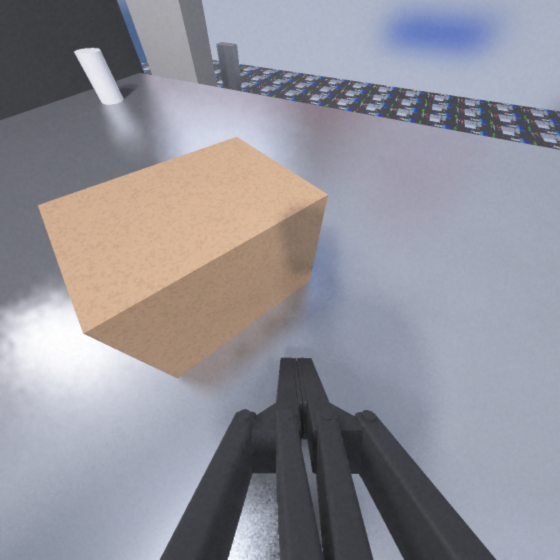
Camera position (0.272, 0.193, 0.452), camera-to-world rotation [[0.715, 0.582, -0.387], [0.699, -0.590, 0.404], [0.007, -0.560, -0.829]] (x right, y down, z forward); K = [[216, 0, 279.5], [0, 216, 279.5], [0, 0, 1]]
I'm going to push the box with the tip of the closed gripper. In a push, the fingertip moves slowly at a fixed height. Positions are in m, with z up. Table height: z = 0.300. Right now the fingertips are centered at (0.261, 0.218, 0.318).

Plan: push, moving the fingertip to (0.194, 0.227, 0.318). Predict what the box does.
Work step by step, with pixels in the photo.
The push goes from (295, 371) to (233, 292).
In the photo, it goes mostly up.
The center of mass is at (208, 252). Projected to the push's height, it's at (216, 272).
The push's line passes through the center of mass.
Pushing up, through the center of mass, slides it with almost no turn.
Answer: It slides along with almost no turn.
